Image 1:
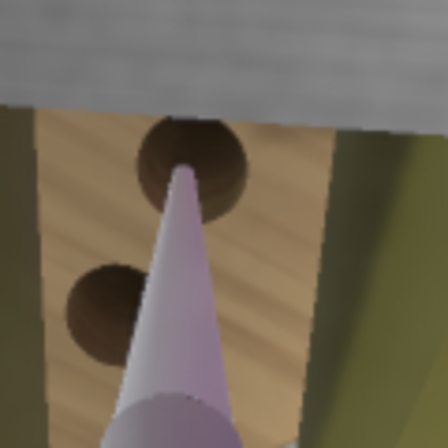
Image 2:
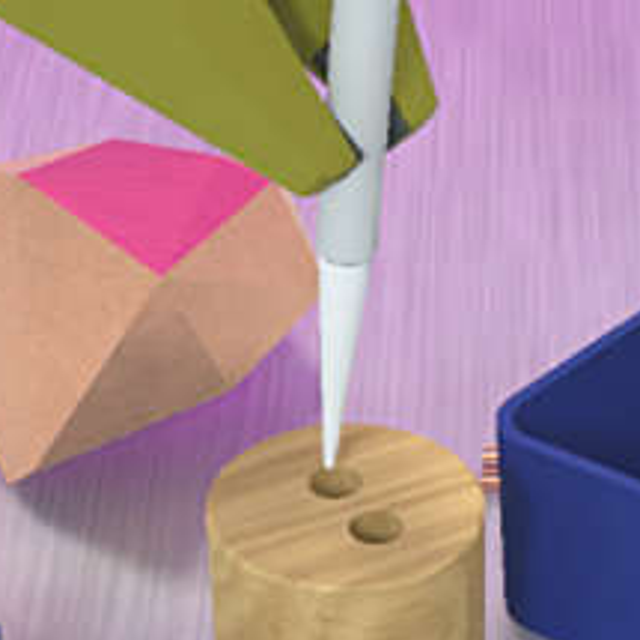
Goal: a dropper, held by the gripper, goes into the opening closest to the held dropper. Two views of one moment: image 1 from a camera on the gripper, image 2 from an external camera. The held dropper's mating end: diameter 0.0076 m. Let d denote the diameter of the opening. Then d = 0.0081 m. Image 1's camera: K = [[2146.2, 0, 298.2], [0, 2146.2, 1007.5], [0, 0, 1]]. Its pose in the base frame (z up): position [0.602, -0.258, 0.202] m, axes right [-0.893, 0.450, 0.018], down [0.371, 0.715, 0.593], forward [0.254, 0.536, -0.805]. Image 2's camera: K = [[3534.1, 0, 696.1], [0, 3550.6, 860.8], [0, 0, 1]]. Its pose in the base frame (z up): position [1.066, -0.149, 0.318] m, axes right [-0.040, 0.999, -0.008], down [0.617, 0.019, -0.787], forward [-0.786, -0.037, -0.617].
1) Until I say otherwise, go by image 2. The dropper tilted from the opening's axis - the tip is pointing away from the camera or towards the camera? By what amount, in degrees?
1° away
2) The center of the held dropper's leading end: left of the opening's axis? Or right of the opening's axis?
left
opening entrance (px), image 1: [192, 168]
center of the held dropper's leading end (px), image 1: [183, 175]
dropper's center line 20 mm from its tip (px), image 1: [178, 313]
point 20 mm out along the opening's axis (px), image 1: [173, 279]
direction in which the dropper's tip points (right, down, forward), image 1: [-0.02, -0.71, 0.70]
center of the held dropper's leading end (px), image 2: [329, 464]
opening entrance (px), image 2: [334, 482]
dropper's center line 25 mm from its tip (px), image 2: [340, 321]
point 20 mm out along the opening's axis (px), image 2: [330, 368]
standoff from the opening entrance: 3.2 mm
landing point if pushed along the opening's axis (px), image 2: [329, 482]
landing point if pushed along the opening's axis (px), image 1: [186, 159]
